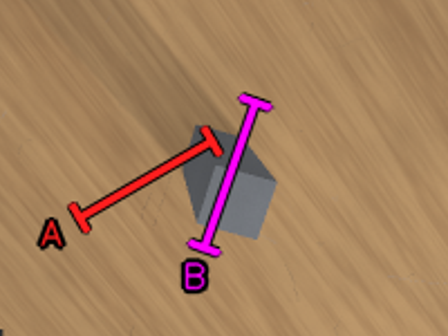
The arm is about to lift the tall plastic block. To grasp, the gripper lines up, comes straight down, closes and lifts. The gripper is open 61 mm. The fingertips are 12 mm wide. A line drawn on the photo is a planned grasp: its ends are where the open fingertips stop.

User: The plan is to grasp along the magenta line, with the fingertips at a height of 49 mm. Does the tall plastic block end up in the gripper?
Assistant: Yes
